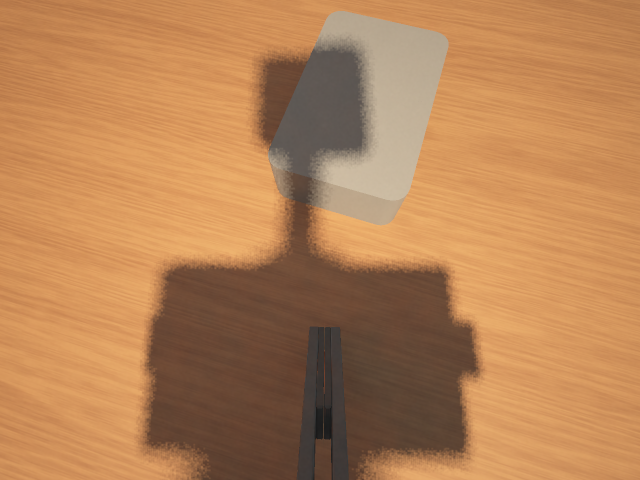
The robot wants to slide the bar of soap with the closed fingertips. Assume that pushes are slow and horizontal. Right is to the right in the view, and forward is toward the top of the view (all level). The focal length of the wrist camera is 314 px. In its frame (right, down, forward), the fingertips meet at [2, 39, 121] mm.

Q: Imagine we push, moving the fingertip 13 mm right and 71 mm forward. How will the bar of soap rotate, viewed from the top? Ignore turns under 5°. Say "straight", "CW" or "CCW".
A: straight
